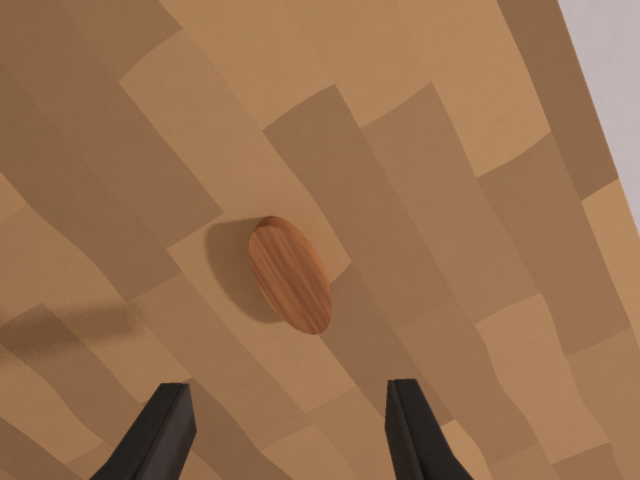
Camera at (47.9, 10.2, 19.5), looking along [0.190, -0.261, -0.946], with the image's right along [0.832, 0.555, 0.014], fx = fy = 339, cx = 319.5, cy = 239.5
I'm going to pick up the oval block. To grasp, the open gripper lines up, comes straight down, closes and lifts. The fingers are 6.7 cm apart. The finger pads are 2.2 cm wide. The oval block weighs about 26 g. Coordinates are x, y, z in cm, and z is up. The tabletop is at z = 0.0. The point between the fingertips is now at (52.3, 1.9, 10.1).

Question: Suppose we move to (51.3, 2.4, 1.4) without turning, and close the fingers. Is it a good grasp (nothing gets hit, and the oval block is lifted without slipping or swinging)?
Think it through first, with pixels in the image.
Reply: Open fingertips: (232, 276) and (347, 274)
Their height above the table: 1.4 cm
Way in: clear.
The fingers overlap it by 0.8 cm from their tips.
Width at the pads: 4.3 cm
Once gripped, the pads press on it head-on.
Weight: about 26 g
Center of mass: (292, 275), 0.2 cm horizontally from the middle of where it's gripped
The pads can hold that.
Answer: Yes
